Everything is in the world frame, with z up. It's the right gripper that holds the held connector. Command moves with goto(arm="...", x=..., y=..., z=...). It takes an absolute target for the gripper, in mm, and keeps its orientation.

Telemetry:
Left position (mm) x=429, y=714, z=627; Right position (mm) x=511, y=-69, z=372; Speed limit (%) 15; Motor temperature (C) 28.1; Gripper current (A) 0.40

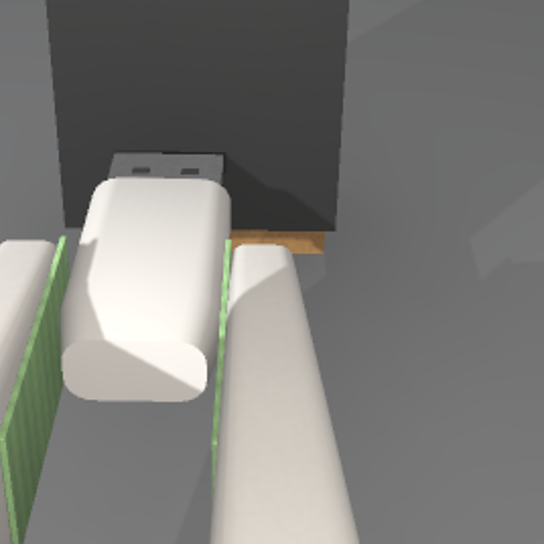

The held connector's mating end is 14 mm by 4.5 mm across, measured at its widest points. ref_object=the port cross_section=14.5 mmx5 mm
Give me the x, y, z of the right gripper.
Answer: x=511, y=-69, z=372
